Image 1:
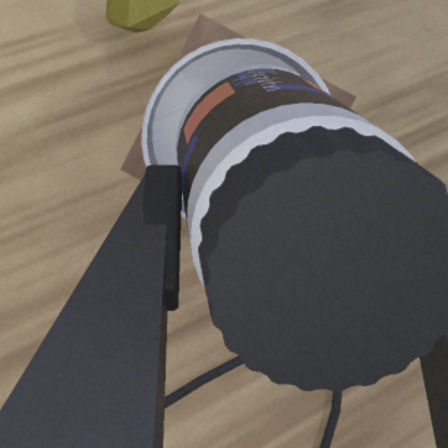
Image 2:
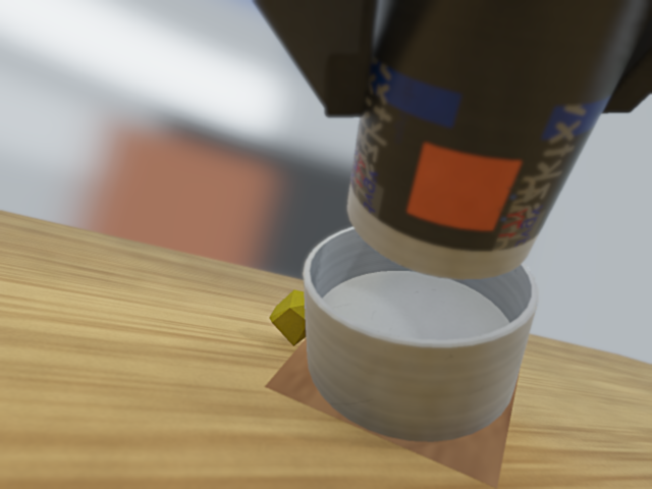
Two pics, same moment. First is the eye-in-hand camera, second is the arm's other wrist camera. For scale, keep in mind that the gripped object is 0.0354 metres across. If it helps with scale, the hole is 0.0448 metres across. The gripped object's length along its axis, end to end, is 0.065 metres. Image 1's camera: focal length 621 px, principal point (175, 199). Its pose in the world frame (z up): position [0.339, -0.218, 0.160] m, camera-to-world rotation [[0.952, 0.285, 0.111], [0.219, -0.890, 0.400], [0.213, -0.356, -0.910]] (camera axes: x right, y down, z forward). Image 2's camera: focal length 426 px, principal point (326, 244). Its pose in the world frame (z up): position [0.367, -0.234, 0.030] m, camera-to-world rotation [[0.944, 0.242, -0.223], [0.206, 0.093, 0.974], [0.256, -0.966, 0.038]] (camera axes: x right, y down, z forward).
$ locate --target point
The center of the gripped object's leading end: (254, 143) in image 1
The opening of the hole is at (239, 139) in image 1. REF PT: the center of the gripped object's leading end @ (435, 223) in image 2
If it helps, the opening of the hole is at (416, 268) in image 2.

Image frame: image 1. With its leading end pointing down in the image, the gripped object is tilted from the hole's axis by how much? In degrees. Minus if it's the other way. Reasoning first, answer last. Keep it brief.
Leading end at (254, 143)
50 mm back along its center line: (309, 231)
If it were straight, that would be at (278, 168)
The difference has a component of 63.6 px down in the image
At about 6.76 px/mm, that's 63.6 / 6.76 = 9.4 mm
Its tail end leans asin(9.4 / 50) = 11° that way, so its leading end points up in the image
Answer: -11
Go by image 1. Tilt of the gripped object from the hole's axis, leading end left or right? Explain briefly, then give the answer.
Leading end at (254, 143)
50 mm back along its center line: (309, 231)
If it were straight, that would be at (278, 168)
The difference has a component of 34.7 px right
At about 6.93 px/mm, that's 34.7 / 6.93 = 5.0 mm
Its tail end leans asin(5.0 / 50) = 6° that way, so its leading end points left
Answer: left
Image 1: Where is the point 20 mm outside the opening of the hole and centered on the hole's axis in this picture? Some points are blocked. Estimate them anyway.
(244, 146)
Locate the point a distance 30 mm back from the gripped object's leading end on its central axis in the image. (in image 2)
(483, 67)
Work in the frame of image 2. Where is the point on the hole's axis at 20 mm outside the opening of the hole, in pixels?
(425, 177)
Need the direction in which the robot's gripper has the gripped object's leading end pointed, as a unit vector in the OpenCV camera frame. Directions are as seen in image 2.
[-0.08, 0.77, 0.63]
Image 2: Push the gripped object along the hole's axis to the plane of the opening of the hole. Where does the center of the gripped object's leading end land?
(429, 268)
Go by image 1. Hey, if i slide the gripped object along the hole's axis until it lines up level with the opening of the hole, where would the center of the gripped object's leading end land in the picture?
(251, 140)
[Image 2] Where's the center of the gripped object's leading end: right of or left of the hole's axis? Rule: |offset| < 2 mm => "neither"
right
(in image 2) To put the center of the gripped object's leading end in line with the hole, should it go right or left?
left
